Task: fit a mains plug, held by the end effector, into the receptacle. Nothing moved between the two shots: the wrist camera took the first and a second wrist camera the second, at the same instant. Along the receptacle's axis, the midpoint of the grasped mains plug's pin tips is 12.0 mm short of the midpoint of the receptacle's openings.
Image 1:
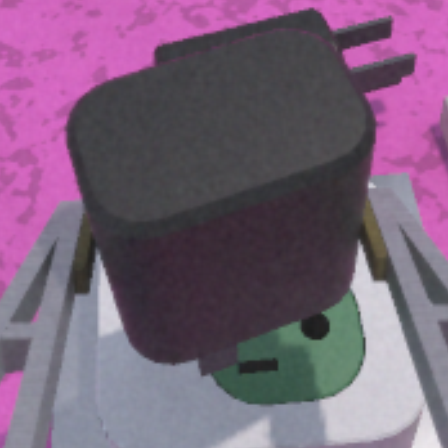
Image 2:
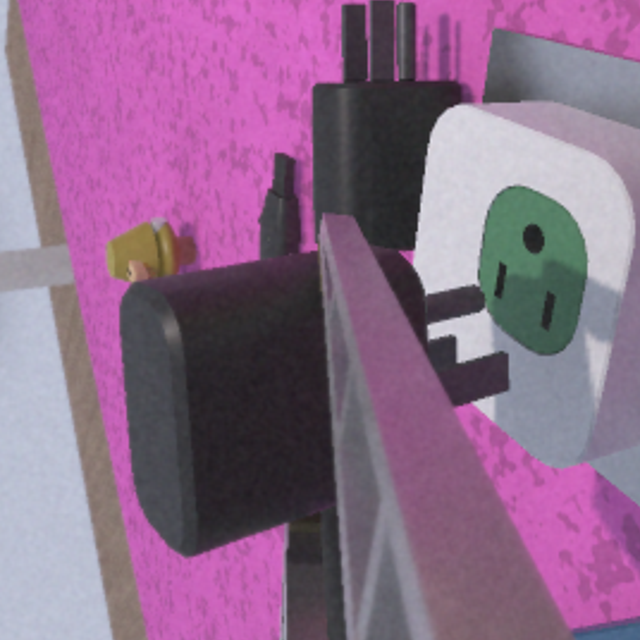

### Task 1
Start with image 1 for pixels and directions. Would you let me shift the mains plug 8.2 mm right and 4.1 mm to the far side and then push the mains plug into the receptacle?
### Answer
No. Tilt the mains plug's tail end 4 degrees to the far side, pivoting on its tip. Roll it 15 degrees clockwise, as seen from its tail end. Then make that move, and slide it straight in.
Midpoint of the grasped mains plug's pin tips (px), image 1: (235,319)
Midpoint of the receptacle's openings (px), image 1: (282,328)
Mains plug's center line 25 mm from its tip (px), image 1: (229,251)
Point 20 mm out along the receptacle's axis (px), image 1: (283,272)
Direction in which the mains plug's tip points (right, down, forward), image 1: [0.04, 0.66, 0.75]
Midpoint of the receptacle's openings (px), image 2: (528,269)
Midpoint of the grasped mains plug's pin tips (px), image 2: (479,331)
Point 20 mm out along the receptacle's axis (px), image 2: (435,284)
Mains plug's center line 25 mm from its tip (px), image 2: (358,363)
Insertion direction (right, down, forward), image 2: [0.89, -0.07, 0.45]
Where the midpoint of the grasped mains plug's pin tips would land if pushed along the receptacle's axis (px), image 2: (533,320)
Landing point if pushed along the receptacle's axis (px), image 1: (237,351)

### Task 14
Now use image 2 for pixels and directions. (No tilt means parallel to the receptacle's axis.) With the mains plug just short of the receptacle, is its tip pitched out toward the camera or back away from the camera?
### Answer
Back away from the camera

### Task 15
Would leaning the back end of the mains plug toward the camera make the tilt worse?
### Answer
Yes
